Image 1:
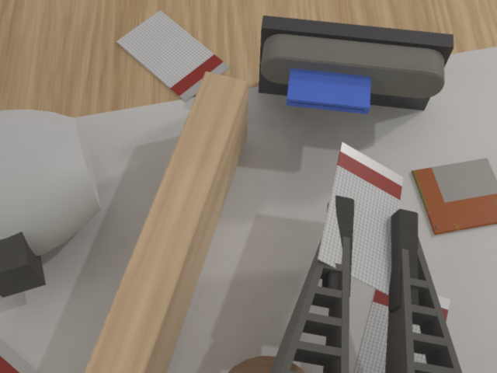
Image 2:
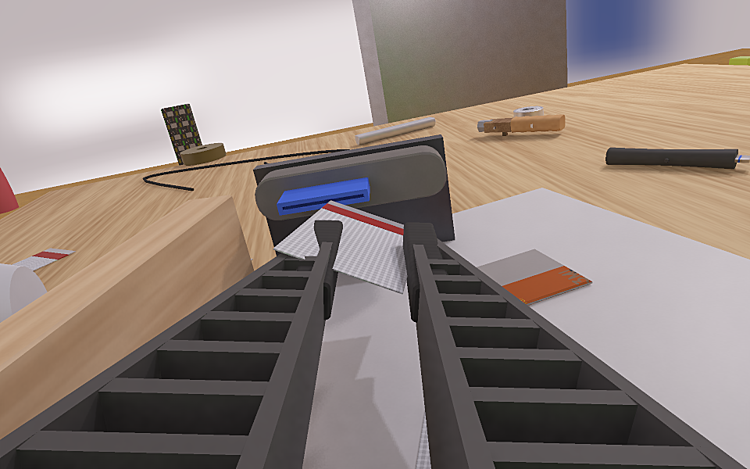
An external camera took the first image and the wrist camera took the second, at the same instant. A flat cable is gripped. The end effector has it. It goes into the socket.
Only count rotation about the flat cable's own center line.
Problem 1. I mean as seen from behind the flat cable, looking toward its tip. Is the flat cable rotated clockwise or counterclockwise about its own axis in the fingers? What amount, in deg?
clockwise, 15 deg

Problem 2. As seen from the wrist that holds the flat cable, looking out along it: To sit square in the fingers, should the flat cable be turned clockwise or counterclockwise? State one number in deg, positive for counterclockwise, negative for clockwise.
15

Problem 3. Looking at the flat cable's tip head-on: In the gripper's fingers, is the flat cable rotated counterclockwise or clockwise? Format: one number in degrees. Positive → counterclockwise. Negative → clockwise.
15
